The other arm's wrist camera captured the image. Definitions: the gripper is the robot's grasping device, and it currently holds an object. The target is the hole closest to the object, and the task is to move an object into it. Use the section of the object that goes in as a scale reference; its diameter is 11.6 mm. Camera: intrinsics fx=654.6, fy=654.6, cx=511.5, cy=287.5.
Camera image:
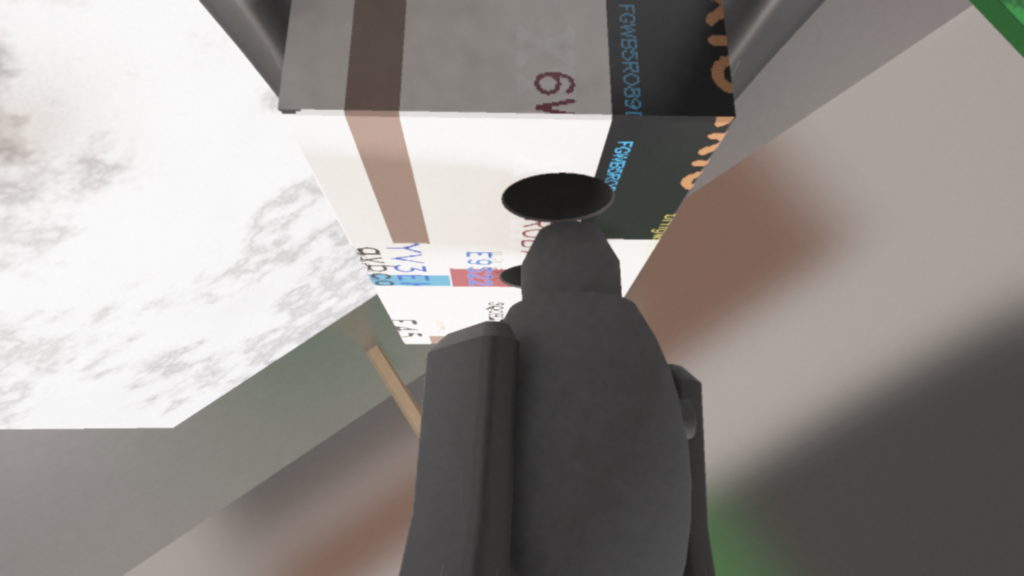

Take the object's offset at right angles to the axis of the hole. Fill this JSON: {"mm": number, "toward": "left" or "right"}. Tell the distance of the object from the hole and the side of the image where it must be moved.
{"mm": 1, "toward": "left"}

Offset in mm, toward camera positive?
-6 mm

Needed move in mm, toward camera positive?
6 mm
